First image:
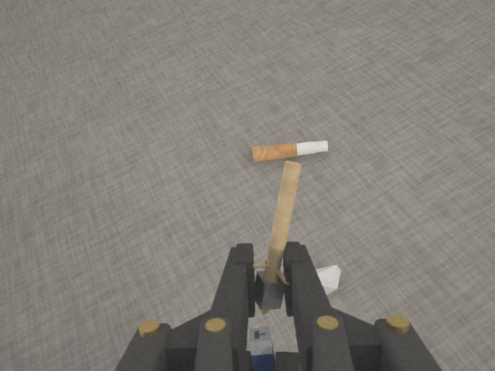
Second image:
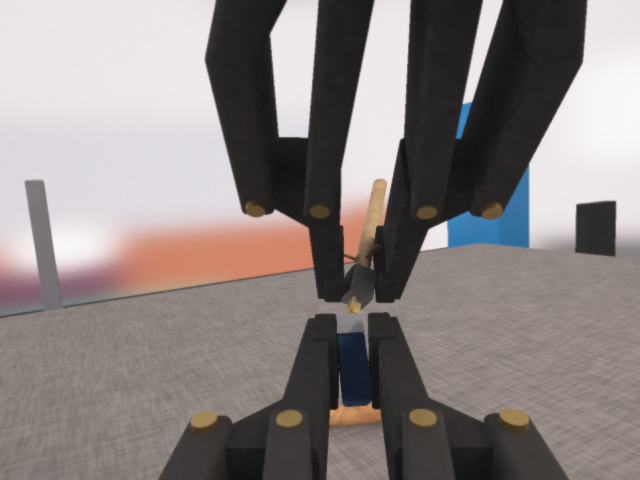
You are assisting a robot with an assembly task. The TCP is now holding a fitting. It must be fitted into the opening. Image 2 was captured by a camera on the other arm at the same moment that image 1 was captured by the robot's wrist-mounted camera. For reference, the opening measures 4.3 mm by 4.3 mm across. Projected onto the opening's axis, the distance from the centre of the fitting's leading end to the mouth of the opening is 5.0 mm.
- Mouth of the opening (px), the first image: (259, 334)
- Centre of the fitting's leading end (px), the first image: (264, 312)
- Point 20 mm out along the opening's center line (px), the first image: (252, 285)
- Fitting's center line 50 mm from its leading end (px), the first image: (289, 183)
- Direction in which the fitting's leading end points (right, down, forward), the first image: [-0.16, 0.96, 0.24]
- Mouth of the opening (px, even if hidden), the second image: (348, 320)
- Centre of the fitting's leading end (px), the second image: (353, 312)
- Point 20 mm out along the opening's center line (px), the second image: (341, 263)
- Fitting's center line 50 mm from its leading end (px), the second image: (377, 197)
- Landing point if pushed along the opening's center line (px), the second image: (354, 327)
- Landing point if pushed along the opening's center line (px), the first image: (266, 324)
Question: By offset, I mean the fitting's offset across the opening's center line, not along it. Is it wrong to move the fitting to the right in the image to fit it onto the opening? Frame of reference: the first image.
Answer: Yes
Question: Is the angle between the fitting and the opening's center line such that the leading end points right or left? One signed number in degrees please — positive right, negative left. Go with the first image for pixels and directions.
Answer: -17
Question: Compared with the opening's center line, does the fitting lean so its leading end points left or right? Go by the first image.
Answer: Left
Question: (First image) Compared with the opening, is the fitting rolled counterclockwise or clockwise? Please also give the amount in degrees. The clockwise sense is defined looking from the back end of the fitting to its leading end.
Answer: Unclear from this view: probably between 4° clockwise and 31° counterclockwise. A closer look or another angle would help.
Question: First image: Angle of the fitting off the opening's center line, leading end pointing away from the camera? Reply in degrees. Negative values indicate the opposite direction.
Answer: 0
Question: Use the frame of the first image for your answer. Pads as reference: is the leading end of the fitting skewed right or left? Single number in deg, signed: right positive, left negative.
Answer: -12
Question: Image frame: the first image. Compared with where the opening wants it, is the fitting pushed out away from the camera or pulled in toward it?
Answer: Pushed out
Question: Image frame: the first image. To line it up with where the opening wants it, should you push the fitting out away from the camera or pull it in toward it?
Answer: Pull in
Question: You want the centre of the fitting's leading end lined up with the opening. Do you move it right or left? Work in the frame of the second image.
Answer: Left
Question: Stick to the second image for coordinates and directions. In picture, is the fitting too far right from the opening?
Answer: Yes
